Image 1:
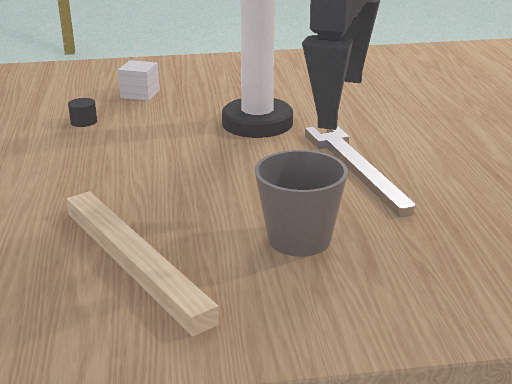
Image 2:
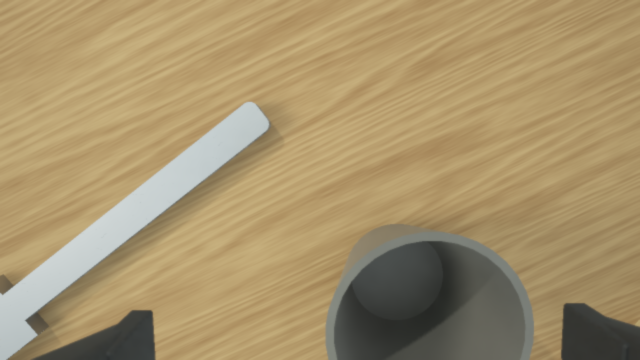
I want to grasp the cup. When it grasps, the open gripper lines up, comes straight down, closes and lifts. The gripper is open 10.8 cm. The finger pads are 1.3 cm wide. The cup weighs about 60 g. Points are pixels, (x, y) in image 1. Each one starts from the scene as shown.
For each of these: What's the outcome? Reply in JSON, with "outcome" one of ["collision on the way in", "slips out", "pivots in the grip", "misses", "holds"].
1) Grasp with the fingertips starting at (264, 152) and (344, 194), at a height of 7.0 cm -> {"outcome": "holds"}
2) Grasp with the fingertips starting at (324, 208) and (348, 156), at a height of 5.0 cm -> {"outcome": "collision on the way in"}
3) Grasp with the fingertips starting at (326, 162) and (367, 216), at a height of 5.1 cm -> {"outcome": "slips out"}
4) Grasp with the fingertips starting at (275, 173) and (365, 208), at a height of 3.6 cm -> {"outcome": "slips out"}
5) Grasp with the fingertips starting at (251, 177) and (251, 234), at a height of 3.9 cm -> {"outcome": "slips out"}
